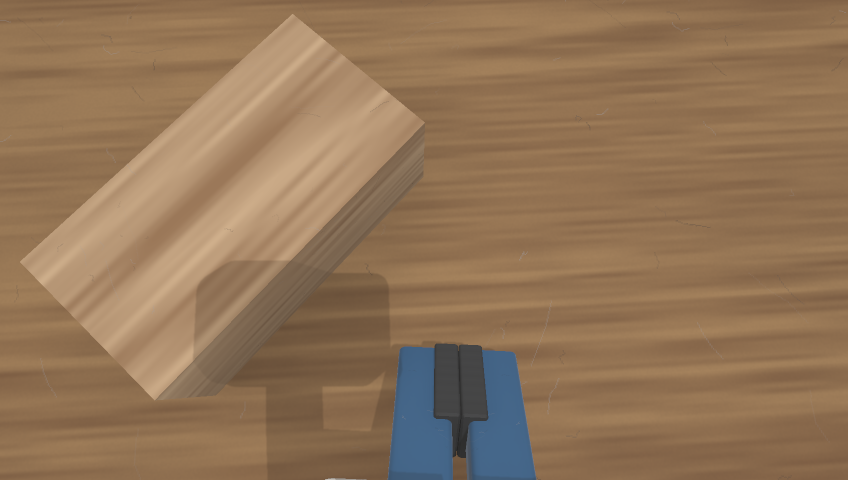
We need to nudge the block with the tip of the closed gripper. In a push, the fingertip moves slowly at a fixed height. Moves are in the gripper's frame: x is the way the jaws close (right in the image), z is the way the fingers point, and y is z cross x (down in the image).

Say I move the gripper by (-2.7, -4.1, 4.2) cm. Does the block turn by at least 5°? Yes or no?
Yes
